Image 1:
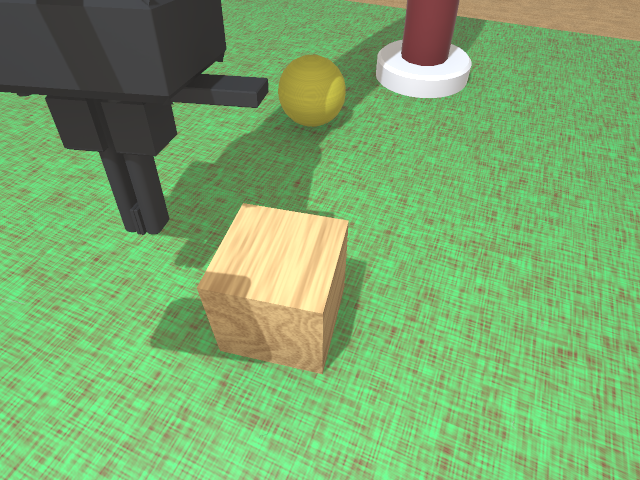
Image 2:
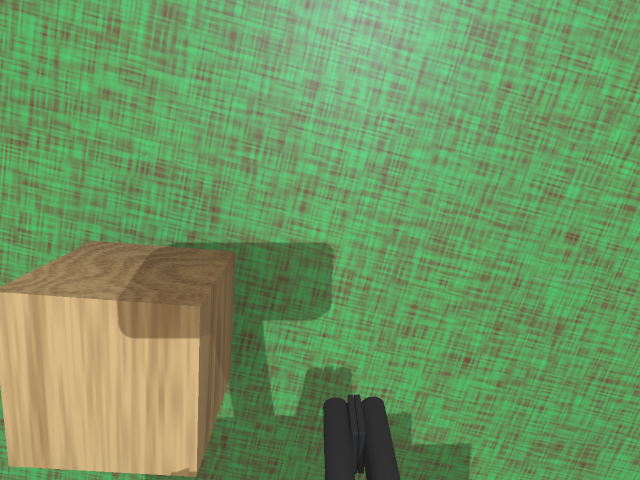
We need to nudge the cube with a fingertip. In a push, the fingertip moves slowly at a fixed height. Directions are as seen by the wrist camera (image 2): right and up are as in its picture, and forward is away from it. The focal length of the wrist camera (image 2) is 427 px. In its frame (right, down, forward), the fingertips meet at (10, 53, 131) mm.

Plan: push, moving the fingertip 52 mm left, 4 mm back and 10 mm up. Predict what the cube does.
It slides along with almost no turn.

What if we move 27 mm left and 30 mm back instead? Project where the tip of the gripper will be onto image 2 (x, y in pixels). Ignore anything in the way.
(250, 465)

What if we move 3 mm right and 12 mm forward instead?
(359, 399)
